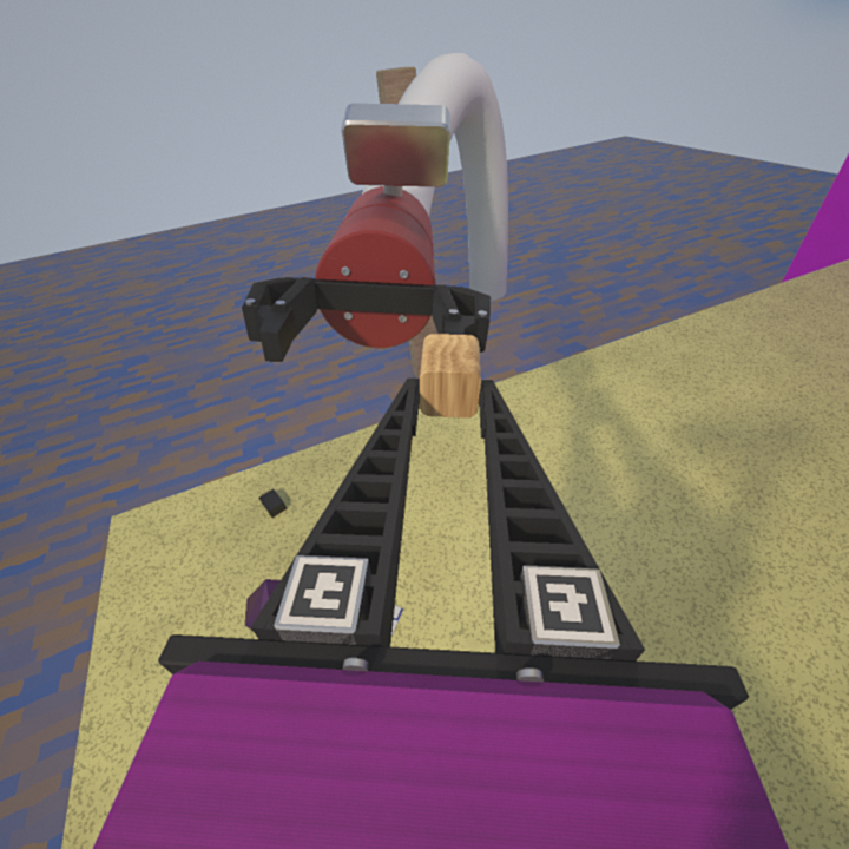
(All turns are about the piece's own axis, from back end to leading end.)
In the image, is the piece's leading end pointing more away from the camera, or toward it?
Away

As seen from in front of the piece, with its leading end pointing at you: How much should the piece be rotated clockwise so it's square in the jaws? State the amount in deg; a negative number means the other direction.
1

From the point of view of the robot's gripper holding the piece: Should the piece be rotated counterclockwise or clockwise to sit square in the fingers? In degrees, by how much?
Counterclockwise, 1°
